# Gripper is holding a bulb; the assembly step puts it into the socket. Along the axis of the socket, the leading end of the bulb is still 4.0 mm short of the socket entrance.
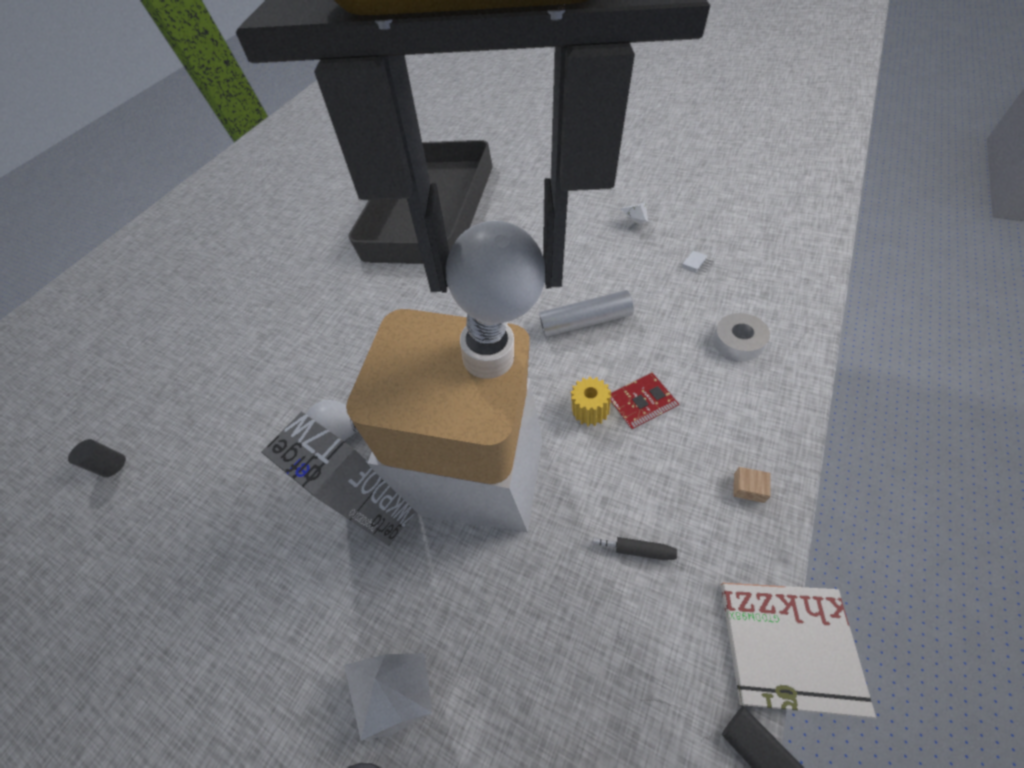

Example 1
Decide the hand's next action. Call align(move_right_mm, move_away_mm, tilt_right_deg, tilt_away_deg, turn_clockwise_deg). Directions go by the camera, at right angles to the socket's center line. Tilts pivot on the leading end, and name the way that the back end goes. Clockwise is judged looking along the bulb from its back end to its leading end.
align(0.0, -3.1, -7, 11, 0)
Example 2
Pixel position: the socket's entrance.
[486, 338]
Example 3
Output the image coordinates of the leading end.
[486, 326]
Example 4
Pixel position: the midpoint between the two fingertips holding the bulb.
[496, 273]
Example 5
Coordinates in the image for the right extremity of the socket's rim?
[508, 336]
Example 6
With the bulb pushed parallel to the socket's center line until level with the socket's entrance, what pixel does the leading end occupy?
[486, 332]
